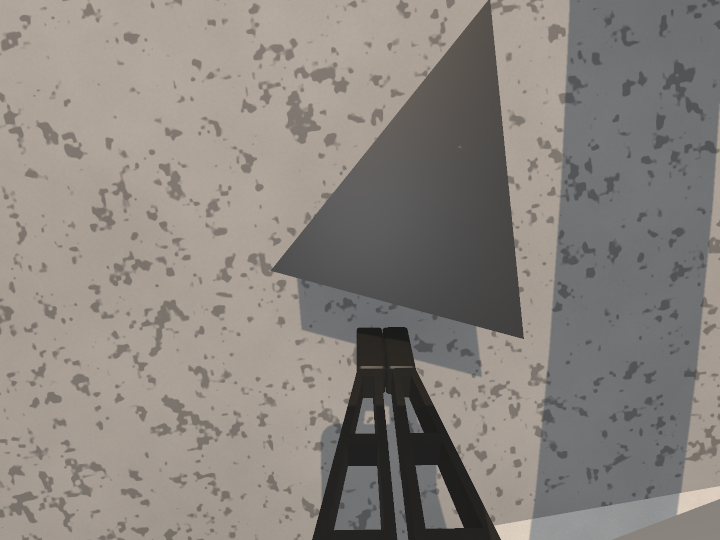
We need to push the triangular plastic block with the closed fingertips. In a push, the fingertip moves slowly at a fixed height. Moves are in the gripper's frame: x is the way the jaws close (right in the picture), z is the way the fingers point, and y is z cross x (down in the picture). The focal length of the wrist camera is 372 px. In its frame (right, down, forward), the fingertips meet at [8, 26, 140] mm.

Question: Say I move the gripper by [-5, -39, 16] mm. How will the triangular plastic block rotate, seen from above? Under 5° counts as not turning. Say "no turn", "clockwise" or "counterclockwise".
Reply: clockwise
